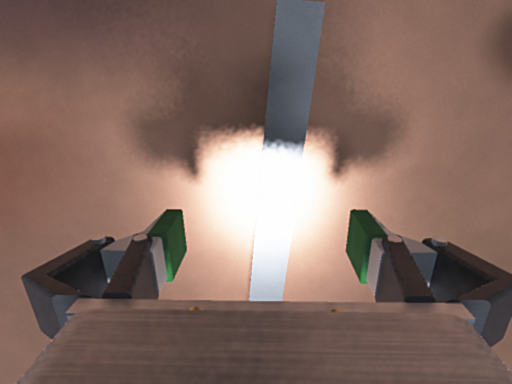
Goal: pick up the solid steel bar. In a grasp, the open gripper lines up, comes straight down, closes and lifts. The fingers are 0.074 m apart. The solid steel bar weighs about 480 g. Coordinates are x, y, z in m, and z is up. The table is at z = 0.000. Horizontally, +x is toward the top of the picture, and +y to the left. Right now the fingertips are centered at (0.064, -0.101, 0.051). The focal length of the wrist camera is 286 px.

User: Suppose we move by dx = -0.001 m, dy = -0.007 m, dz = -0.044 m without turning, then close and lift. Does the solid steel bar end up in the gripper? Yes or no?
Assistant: Yes

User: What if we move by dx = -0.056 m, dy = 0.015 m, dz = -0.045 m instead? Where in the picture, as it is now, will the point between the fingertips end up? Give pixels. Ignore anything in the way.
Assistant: (242, 271)

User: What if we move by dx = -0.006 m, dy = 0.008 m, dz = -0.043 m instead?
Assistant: (251, 205)
